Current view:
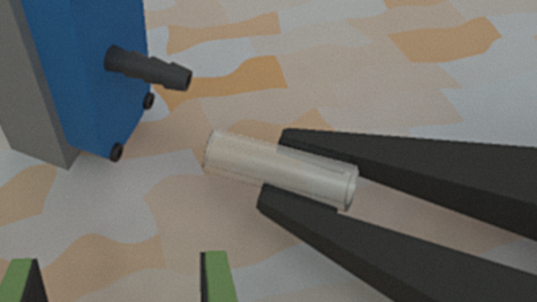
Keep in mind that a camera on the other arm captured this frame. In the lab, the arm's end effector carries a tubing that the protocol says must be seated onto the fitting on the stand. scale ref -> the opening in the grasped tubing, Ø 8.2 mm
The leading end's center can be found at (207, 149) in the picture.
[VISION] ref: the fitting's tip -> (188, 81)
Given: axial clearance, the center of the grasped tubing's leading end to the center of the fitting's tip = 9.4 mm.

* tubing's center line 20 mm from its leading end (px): (279, 169)
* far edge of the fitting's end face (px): (190, 82)
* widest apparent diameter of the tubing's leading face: 45 px
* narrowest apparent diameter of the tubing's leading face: 5 px
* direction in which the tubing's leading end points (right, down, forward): [-0.95, -0.24, 0.18]
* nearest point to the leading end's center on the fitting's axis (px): (221, 91)
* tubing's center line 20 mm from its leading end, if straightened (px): (278, 173)
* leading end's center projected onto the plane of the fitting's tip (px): (176, 138)

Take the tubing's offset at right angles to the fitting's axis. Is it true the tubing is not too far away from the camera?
No

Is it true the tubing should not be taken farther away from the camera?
Yes

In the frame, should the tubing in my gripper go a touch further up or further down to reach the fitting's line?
up

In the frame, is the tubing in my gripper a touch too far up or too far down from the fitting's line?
down

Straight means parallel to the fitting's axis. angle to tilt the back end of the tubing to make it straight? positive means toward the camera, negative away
+5.3°
